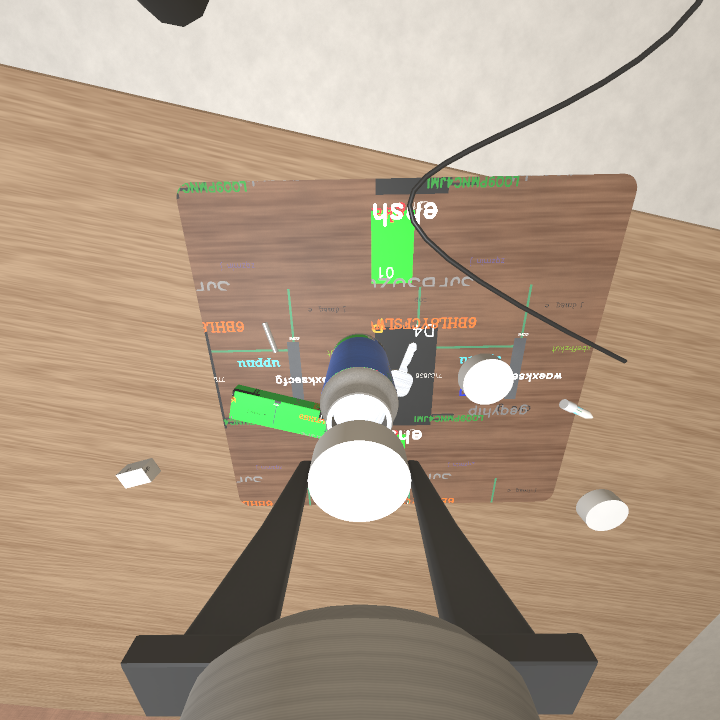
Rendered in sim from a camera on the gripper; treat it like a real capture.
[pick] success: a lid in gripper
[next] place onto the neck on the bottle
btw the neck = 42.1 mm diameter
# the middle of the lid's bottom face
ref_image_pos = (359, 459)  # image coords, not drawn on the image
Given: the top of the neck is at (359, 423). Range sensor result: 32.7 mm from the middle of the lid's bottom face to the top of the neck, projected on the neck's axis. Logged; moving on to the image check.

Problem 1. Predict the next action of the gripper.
It's lined up and straight, so push it straight on.
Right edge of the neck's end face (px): (391, 423)
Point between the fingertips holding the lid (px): (359, 463)
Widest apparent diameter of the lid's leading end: 92 px
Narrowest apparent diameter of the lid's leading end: 75 px
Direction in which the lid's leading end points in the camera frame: [0.00, -0.35, 0.94]
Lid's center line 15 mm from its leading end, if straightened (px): (359, 481)
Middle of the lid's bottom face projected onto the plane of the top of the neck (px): (359, 424)
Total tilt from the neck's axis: 0°
